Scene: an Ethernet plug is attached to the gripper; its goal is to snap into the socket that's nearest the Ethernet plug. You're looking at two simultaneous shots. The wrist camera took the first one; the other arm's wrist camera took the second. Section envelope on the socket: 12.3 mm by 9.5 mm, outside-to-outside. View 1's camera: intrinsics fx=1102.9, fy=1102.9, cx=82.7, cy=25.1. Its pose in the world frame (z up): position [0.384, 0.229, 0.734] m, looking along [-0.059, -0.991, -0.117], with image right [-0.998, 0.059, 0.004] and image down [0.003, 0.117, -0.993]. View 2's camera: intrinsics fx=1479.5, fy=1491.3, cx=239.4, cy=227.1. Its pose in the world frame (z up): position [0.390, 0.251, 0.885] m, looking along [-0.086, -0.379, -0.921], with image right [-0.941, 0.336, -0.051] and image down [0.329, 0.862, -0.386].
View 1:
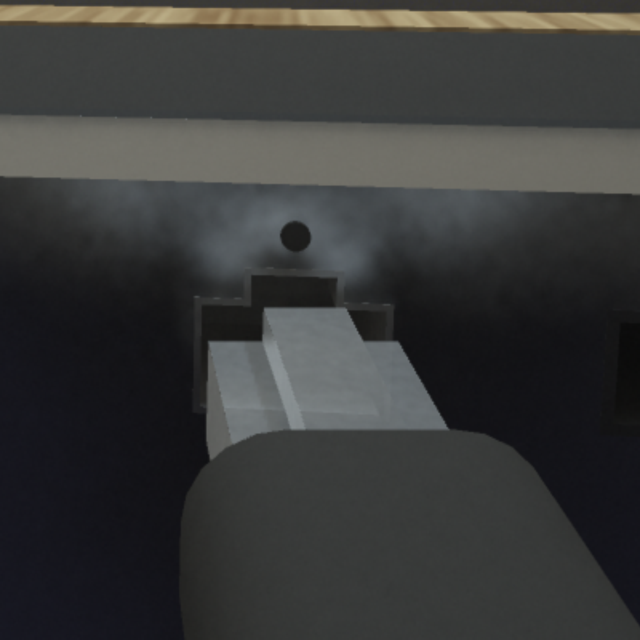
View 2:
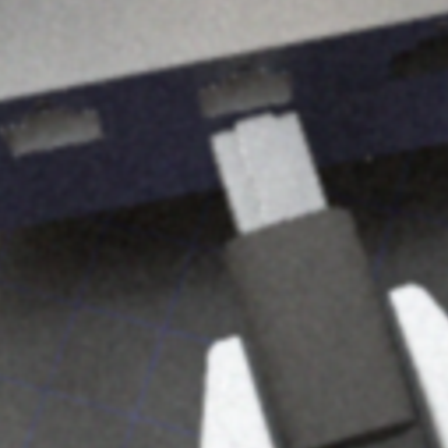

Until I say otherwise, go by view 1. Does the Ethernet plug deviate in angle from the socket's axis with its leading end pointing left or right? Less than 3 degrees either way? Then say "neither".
Left

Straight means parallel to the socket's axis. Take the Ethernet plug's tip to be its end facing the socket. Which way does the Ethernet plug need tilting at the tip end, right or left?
Right

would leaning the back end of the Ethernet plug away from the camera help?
no

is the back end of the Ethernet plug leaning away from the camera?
yes

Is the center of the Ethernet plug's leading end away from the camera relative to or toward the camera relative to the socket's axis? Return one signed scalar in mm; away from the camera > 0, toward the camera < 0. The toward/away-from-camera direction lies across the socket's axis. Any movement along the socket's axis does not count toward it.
-1

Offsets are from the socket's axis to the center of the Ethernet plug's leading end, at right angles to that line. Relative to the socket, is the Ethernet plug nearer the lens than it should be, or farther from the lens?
Nearer
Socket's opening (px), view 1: (291, 359)
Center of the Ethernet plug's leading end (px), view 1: (300, 388)
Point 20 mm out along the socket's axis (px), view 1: (329, 526)
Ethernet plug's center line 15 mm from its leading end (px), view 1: (359, 550)
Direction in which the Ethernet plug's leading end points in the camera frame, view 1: [0.00, -0.21, 0.98]
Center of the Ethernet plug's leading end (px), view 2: (254, 132)
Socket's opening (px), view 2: (246, 95)
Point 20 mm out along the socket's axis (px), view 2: (274, 226)
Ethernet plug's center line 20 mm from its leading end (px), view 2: (297, 268)
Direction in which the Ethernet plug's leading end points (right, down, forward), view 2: [-0.28, -0.91, 0.30]
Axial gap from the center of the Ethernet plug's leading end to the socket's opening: 6 mm
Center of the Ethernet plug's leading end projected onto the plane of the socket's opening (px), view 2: (245, 92)
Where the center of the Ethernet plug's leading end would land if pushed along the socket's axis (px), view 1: (291, 347)

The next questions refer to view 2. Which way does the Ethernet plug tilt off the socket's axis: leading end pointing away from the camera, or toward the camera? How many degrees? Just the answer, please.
Toward, 5 degrees

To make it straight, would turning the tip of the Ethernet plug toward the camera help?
No
